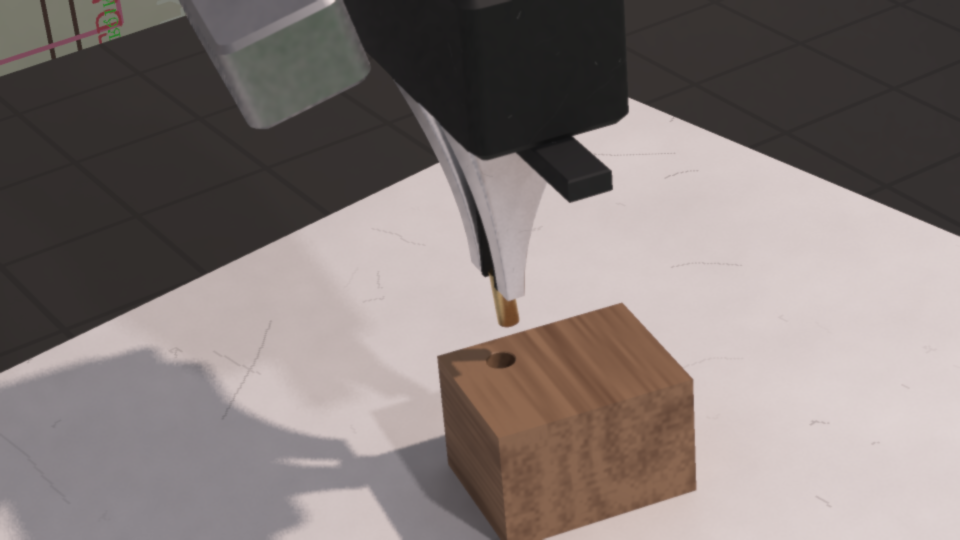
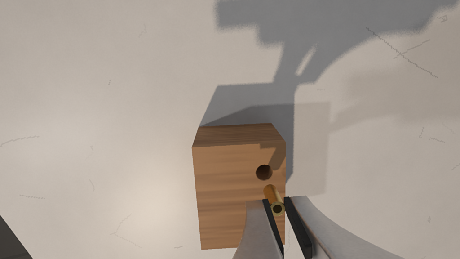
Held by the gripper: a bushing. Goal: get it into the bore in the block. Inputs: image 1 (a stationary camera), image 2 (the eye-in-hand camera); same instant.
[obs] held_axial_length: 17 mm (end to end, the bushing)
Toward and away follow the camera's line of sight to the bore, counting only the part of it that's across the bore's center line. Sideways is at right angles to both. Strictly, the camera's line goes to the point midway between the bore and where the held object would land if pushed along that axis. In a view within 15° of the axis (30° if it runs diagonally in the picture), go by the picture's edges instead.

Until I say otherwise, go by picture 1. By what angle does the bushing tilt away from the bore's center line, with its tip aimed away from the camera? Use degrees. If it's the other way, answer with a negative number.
2
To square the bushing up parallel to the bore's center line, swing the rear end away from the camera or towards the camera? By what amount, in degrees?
away, 2°
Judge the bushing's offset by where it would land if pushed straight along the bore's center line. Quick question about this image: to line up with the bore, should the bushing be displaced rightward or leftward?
It should be displaced leftward.
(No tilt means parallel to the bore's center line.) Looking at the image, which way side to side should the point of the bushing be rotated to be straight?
Left
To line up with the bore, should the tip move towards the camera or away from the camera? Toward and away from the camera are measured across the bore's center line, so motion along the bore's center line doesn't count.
towards
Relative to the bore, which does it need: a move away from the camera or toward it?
toward
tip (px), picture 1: [508, 320]
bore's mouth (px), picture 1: [500, 359]
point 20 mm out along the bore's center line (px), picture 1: [495, 297]
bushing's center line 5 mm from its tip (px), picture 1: [506, 305]
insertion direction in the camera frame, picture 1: [0.08, 0.85, 0.52]
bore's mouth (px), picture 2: [264, 172]
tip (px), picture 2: [270, 190]
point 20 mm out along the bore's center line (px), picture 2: [272, 193]
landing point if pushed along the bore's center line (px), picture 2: [265, 179]
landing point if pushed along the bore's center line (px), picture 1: [511, 355]
